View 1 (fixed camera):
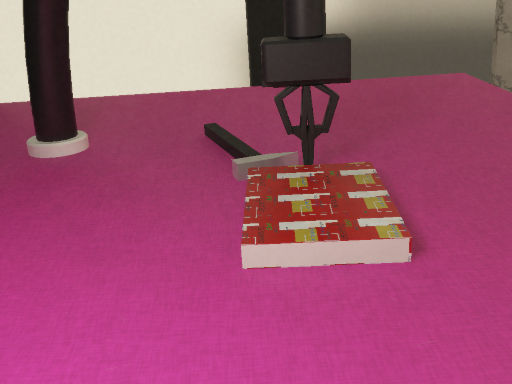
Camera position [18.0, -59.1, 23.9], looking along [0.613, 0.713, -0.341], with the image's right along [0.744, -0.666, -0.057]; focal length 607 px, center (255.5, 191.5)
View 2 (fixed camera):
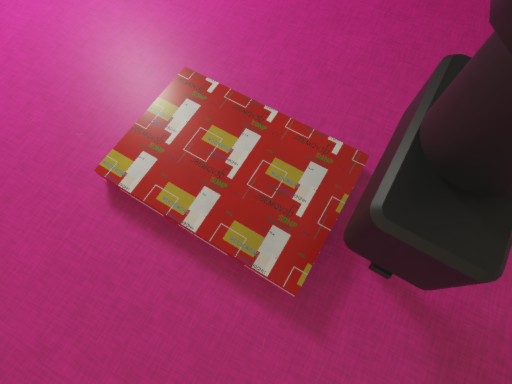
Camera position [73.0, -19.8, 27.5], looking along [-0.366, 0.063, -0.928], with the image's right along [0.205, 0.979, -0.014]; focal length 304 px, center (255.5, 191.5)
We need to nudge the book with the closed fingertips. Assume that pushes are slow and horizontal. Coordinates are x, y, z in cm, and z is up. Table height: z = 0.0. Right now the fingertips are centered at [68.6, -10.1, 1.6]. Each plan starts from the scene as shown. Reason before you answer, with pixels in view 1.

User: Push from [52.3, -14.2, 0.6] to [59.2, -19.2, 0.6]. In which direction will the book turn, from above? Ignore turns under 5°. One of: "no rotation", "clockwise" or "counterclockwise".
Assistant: Center of mass: [316, 207]
Path: [225, 220] to [309, 213]
Looking along the push, its line passes 0.1 cm left of the center of mass.
That leaves almost no lever to turn it.
Answer: no rotation

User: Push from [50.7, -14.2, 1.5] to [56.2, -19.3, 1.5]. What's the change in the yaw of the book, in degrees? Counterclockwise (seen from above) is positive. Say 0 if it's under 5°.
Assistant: Center of mass: [316, 207]
Path: [212, 217] to [288, 213]
Looking along the push, its line passes 2.2 cm right of the center of mass.
Pushing on the right turns it counterclockwise.
Answer: 7

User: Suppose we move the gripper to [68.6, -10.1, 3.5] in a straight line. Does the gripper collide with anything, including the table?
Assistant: Path of the gripper's tip: [308, 164] to [307, 149]
Height above the table: 1.6 cm to 3.5 cm
Nothing is in the way.
Answer: No

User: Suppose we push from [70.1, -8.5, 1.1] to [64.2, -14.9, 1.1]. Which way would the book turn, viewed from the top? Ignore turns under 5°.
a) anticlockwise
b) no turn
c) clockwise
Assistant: Center of mass: [316, 207]
Path: [307, 163] to [311, 186]
The line of the push goes through the center of mass.
That leaves almost no lever to turn it.
Answer: b

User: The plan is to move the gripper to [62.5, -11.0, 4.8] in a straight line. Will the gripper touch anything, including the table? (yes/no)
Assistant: Path of the gripper's tip: [308, 164] to [275, 152]
Height above the table: 1.6 cm to 4.8 cm
Nothing is in the way.
Answer: no

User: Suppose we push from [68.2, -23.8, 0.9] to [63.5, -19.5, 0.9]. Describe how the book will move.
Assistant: Center of mass: [316, 207]
Path: [400, 196] to [339, 199]
Looking along the push, its line passes 2.7 cm right of the center of mass.
Pushing on the right turns it counterclockwise.
Answer: It slides, and turns counterclockwise by about 10° (seen from above).

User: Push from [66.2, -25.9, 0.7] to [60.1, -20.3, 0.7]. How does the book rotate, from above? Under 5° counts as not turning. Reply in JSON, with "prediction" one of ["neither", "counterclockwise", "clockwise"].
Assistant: Center of mass: [316, 207]
Path: [406, 208] to [323, 212]
Looking along the push, its line passes 0.2 cm left of the center of mass.
That leaves almost no lever to turn it.
Answer: {"prediction": "neither"}

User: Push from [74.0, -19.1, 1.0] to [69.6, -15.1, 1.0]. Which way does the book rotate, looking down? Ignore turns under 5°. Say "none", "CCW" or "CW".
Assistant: Center of mass: [316, 207]
Path: [396, 172] to [345, 175]
Looking along the push, its line passes 10.1 cm right of the center of mass.
Pushing on the right turns it counterclockwise.
Answer: CCW
